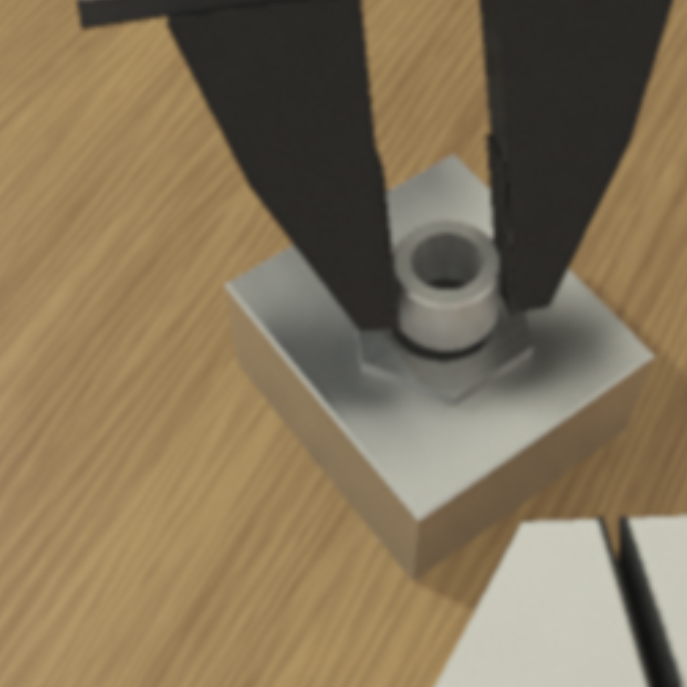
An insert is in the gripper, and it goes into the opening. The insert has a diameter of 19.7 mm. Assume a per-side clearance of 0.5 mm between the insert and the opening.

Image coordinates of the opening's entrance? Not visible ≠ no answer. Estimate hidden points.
(441, 312)
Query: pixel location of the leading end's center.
(445, 306)
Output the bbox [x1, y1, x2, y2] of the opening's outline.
[386, 268, 495, 358]
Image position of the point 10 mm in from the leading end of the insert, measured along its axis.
(446, 275)
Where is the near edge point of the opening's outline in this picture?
(436, 358)
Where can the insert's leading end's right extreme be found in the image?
(497, 310)
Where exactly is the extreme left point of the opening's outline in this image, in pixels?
(387, 306)
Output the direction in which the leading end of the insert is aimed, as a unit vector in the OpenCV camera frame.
[0.00, 0.53, 0.85]
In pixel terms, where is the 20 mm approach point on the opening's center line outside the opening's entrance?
(447, 249)
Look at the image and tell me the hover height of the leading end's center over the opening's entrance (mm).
1.7 mm
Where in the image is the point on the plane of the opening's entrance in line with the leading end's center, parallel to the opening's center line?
(445, 311)
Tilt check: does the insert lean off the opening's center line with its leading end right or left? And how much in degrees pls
right, 3°
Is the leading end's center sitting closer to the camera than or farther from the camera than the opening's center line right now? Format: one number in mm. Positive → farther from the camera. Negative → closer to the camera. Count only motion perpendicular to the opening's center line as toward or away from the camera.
0.4
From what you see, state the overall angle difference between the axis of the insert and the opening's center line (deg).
3°
